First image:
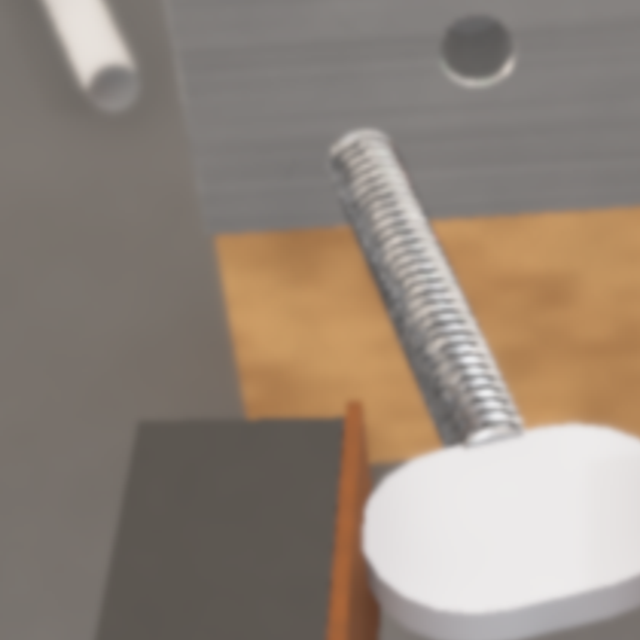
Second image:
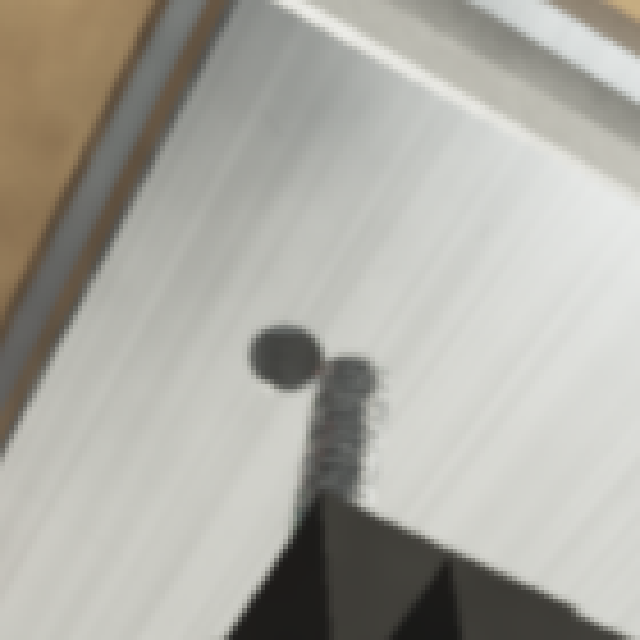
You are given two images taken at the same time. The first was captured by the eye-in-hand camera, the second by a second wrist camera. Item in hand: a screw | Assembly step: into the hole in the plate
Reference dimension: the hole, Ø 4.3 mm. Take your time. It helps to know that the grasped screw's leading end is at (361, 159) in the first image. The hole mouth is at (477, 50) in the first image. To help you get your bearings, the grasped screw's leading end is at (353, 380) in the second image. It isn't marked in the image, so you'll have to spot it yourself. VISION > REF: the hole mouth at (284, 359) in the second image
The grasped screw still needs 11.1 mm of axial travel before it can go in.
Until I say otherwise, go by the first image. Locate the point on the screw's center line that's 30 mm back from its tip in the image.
(526, 535)
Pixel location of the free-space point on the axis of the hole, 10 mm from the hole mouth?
(491, 144)
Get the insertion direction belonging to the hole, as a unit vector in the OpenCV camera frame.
[-0.10, -0.74, 0.66]
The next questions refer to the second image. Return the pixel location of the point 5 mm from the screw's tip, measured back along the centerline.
(341, 452)
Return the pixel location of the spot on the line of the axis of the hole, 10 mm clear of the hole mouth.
(281, 466)
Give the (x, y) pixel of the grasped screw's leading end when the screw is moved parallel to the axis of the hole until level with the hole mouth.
(352, 261)
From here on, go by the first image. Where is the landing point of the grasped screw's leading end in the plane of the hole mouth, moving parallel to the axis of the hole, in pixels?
(355, 53)
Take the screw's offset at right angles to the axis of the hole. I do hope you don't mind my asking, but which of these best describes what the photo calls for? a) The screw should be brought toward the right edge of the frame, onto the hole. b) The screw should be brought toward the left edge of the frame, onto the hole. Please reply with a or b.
a
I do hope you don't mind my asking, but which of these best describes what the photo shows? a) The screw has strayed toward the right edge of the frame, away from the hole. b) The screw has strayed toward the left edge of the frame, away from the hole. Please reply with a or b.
b
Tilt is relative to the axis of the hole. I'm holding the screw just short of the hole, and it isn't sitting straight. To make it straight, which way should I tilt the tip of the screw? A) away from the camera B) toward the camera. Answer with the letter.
A
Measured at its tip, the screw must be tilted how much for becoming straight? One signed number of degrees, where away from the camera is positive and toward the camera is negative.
+2°
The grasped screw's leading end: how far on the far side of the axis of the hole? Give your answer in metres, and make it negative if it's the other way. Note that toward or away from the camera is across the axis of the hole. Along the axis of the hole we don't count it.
-0.001
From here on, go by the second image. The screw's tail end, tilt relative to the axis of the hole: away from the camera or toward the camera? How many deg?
away, 10°
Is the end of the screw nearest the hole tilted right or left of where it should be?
right
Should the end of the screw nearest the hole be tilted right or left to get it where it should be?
left
